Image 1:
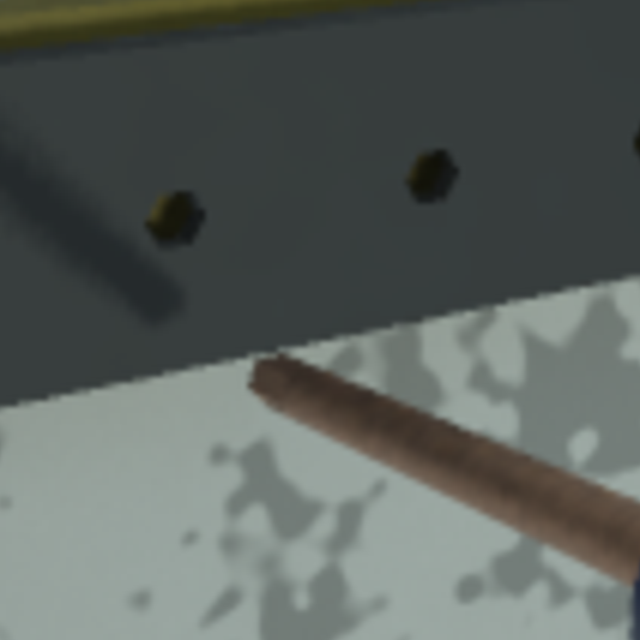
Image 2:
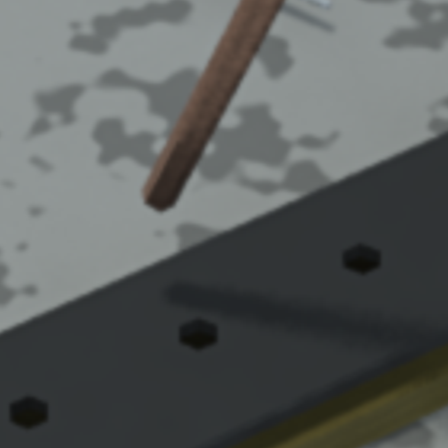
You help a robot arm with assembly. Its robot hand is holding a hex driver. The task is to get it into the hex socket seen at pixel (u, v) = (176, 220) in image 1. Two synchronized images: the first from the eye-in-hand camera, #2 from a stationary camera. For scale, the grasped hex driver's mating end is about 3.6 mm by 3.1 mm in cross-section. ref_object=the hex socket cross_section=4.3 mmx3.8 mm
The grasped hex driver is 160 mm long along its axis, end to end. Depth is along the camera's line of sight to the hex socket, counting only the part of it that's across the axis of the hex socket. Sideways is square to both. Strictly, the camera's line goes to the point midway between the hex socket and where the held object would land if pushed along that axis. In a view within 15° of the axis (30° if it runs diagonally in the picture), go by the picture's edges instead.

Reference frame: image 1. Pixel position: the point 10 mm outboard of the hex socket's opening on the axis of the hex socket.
[253, 260]
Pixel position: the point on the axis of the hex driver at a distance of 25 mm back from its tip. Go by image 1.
[377, 426]
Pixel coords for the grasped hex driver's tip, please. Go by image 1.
[274, 379]
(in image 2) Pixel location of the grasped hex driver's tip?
[157, 199]
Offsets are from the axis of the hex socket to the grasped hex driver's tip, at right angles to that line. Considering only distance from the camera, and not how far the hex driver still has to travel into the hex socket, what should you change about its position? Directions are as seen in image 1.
Move it closer to the camera
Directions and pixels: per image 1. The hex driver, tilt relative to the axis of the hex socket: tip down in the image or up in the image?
down
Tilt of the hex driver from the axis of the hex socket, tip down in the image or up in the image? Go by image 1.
down
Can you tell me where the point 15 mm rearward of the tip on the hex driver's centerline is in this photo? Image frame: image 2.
[209, 100]
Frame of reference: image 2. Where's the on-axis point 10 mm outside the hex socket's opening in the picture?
[196, 264]
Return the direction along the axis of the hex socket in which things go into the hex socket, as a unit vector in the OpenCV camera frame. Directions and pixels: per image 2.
[0.06, 0.72, 0.70]
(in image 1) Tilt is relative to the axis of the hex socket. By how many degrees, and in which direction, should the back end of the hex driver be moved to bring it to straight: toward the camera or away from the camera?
20.8°, away from the camera
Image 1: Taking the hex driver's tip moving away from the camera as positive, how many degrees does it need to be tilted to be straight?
-20.8°
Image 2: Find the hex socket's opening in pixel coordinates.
[198, 334]
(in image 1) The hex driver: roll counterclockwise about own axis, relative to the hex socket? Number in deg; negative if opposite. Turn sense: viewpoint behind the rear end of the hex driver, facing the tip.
+8.7
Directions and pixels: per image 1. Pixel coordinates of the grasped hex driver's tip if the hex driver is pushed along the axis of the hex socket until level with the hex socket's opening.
[178, 324]
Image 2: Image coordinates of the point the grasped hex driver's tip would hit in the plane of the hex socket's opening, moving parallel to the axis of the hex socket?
[160, 287]
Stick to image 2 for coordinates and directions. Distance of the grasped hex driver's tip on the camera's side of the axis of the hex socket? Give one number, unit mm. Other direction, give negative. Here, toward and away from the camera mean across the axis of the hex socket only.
-6.3
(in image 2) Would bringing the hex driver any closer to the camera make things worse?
No
